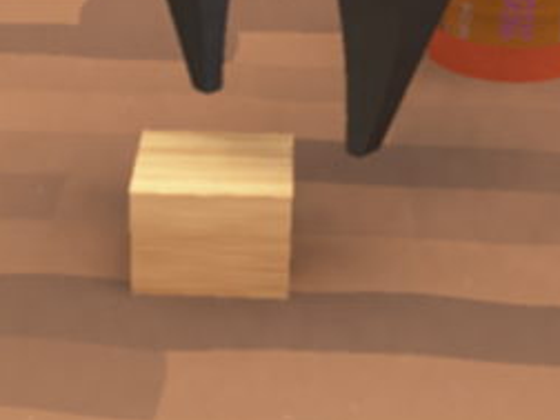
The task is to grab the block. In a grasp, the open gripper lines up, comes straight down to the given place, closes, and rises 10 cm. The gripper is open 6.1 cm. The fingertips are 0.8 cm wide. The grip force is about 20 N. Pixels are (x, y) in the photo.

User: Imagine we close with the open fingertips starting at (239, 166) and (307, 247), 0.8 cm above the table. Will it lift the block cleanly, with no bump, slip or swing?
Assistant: No
